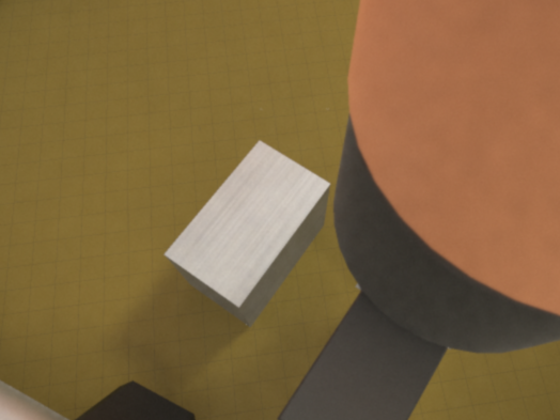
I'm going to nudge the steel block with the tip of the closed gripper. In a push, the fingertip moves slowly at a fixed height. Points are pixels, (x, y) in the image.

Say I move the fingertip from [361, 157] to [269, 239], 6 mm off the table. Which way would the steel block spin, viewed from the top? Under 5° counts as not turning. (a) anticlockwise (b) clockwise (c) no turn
c
